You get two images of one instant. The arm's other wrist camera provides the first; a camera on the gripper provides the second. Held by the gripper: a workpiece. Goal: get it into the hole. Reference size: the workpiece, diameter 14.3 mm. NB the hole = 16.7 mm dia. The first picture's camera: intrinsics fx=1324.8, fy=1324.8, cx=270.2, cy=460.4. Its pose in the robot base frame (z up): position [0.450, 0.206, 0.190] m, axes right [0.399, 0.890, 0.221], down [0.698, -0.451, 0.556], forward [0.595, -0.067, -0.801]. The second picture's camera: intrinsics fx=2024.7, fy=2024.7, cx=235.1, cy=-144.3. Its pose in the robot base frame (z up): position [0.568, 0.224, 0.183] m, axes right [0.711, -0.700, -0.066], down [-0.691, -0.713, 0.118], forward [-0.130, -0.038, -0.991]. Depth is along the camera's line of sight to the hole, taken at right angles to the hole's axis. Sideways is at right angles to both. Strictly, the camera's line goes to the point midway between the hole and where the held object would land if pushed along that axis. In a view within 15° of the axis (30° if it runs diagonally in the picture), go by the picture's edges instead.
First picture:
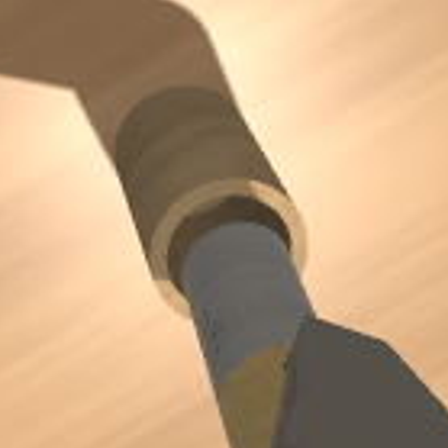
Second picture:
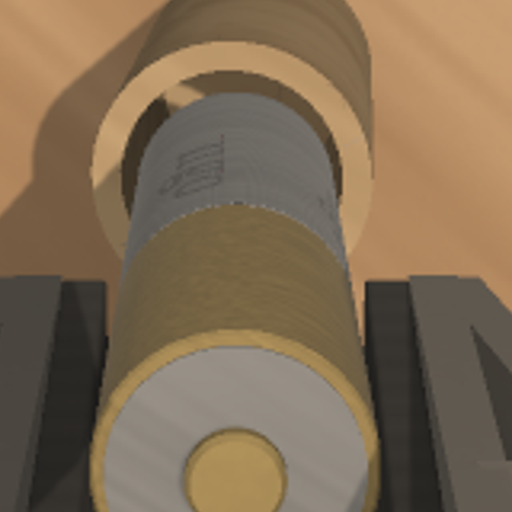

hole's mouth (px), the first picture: (229, 255)
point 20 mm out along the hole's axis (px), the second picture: (210, 264)
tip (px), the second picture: (235, 186)
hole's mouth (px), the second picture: (231, 179)
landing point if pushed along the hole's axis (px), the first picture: (231, 259)
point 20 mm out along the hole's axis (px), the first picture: (263, 328)
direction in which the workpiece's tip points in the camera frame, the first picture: [-0.20, -0.61, 0.77]
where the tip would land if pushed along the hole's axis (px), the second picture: (238, 174)

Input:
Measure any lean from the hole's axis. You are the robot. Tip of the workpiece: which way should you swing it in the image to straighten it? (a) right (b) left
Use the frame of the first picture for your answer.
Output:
b

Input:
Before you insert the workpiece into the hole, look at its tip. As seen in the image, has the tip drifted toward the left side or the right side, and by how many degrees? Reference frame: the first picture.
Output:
The right side, 3 degrees

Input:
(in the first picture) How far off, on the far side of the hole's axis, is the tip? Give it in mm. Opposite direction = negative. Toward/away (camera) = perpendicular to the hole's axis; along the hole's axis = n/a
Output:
1
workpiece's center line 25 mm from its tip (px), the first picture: (275, 380)
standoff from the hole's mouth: 3 mm
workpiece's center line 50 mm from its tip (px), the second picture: (235, 474)
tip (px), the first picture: (236, 270)

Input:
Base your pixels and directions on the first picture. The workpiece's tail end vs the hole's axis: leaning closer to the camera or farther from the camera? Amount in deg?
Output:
farther, 3°

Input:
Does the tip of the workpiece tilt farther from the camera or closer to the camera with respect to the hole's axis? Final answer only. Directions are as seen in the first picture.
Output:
closer

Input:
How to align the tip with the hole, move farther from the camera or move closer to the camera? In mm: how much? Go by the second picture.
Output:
farther, 1 mm

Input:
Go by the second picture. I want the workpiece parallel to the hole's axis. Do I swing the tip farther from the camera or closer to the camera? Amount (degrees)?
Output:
closer, 1°

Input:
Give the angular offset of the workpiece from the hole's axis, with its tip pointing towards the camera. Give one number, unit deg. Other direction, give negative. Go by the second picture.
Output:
-1
